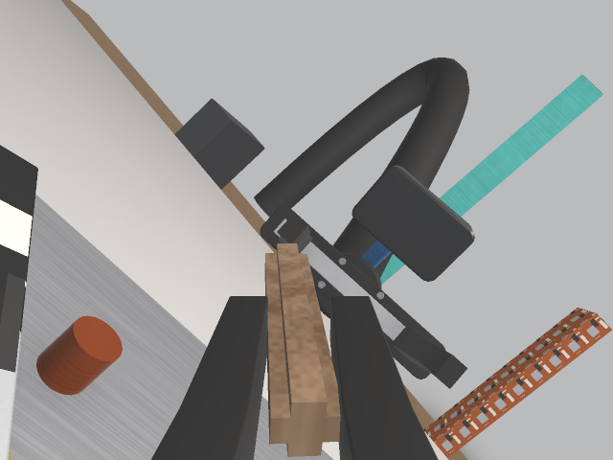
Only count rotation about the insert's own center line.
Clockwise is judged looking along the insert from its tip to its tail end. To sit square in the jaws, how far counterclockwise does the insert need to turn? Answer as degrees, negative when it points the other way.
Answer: -4

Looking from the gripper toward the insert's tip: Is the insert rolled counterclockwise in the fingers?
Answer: No
